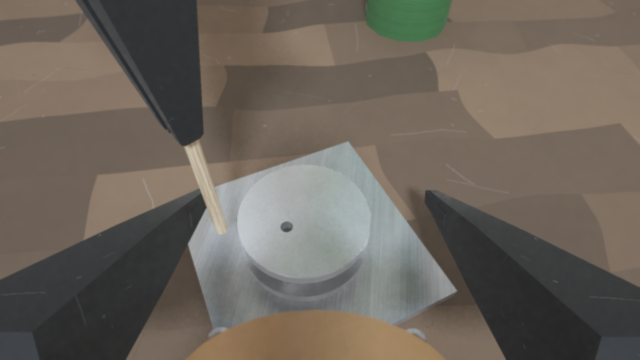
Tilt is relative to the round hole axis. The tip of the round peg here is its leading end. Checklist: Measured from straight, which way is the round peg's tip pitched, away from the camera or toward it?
The tip is pitched 3.5° toward the camera.
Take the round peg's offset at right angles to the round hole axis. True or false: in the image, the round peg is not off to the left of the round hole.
False
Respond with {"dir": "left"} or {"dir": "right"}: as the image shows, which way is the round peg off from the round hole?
{"dir": "left"}
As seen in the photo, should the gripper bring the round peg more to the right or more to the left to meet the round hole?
It should bring it more to the right.
